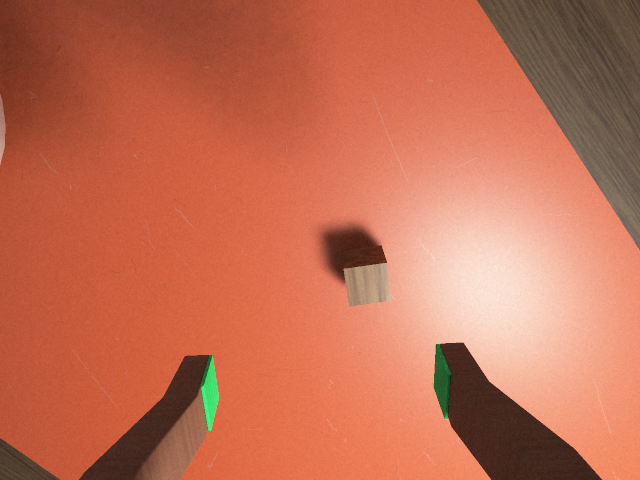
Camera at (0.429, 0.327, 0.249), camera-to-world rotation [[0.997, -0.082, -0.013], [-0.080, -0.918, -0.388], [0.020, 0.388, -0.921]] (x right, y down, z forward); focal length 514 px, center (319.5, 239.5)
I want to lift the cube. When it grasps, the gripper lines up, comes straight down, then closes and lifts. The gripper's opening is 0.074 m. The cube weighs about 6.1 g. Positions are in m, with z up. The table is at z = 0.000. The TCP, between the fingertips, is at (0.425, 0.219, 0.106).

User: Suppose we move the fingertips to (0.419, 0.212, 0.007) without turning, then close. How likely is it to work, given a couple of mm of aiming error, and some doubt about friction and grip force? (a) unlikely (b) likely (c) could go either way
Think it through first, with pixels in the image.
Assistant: Open fingertips: (236, 267) and (378, 260)
Their height above the table: 0.007 m
Way in: a finger hits the cube at (382, 287).
Answer: a
